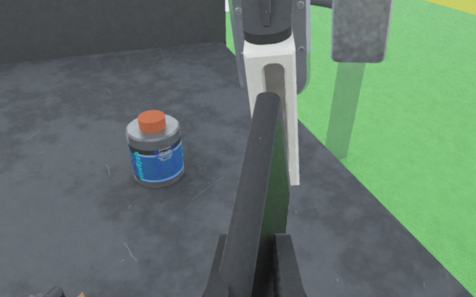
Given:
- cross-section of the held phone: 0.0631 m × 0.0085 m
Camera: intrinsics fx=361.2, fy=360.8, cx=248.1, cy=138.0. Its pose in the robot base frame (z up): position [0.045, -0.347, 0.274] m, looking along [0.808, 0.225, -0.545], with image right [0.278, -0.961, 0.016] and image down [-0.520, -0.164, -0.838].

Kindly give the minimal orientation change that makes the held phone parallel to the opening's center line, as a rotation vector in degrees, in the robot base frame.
[-4, 12, 7]

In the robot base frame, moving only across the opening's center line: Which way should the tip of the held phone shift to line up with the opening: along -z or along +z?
-z

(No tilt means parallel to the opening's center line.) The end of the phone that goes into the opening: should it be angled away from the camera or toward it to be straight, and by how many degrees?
Away from the camera, 12°

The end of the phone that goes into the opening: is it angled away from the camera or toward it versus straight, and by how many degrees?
Toward the camera, 12°

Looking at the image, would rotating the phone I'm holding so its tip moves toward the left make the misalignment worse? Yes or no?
No

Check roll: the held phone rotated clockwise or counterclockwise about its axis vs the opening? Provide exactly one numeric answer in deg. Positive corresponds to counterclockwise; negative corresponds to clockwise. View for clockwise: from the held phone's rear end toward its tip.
+1

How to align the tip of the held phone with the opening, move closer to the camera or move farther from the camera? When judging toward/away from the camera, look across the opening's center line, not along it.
farther

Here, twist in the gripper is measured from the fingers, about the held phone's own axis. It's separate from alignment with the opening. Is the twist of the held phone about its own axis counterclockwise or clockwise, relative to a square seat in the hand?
counterclockwise

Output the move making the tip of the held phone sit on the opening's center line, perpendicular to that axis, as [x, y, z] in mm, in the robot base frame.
[1.3, -1.4, -8.6]

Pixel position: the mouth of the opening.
(277,125)

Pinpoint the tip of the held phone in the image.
(276,148)

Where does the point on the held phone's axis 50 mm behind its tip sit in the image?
(257,272)

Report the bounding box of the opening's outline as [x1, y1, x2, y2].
[261, 64, 289, 173]

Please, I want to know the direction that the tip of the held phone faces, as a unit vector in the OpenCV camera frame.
[0.16, -0.78, 0.61]

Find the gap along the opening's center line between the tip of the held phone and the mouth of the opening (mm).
26.8 mm

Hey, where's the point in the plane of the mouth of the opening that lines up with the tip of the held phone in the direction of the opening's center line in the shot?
(274,110)

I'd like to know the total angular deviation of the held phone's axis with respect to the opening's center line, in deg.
15°
